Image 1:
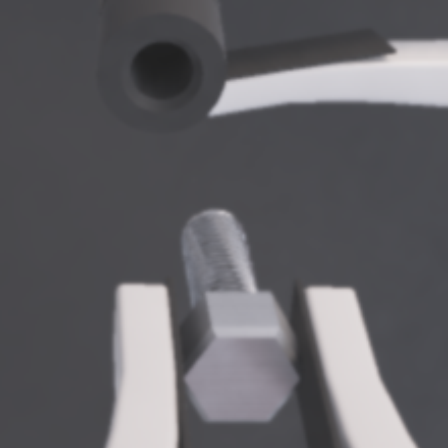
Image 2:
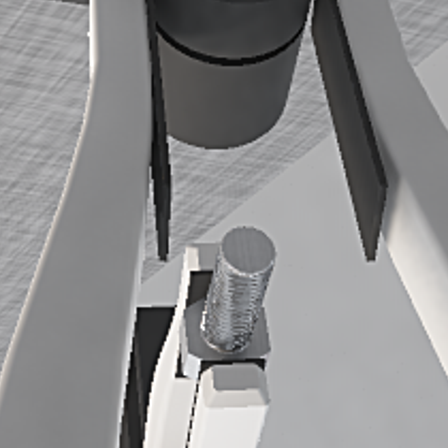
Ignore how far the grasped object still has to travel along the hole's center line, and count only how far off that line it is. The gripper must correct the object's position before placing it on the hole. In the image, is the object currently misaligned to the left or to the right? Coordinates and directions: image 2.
To the right
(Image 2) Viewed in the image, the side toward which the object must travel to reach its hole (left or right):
Left
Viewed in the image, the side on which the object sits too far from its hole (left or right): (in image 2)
Right
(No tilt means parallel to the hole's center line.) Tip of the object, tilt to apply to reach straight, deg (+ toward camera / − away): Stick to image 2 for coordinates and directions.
3°
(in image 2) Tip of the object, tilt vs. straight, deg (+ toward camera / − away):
-3°
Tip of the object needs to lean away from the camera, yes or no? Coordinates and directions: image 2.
No
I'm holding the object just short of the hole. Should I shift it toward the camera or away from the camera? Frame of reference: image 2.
I should shift it away from the camera.
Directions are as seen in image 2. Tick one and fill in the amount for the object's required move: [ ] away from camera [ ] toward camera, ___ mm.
Away from camera, 3.8 mm
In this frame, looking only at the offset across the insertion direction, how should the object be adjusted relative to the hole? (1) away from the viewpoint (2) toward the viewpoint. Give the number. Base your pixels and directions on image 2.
1
